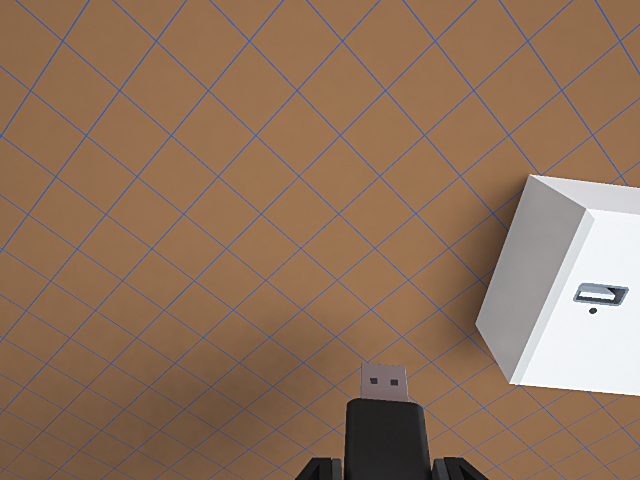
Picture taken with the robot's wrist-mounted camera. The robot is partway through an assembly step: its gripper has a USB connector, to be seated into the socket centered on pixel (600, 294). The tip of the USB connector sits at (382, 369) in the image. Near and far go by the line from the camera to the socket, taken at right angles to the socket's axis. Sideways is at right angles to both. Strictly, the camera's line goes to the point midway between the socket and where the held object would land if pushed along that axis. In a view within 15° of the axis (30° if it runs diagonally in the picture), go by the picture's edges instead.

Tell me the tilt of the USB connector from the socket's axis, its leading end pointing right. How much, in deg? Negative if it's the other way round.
10
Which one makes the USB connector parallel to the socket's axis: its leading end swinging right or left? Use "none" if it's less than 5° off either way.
left
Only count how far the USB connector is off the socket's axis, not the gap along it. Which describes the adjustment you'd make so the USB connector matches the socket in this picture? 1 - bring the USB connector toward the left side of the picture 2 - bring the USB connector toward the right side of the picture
2
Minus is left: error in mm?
-59.4 mm
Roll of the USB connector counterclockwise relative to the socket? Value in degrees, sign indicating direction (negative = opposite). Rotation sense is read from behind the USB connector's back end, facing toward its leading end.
7
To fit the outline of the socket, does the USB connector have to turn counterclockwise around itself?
no
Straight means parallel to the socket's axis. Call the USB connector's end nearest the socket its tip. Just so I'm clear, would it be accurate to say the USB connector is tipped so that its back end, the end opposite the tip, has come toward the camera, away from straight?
No
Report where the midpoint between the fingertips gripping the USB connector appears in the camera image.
(385, 474)
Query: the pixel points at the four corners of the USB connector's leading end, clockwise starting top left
(361, 362), (405, 365), (403, 375), (360, 372)
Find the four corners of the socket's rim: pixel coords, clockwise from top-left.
(582, 284), (626, 289), (618, 304), (575, 299)
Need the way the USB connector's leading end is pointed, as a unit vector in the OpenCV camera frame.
[0.09, -0.56, 0.82]
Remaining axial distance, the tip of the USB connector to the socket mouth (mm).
5.4 mm
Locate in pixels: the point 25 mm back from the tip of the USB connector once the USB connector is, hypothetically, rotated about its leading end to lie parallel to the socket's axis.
(399, 451)
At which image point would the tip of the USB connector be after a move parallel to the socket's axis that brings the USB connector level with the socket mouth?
(379, 355)
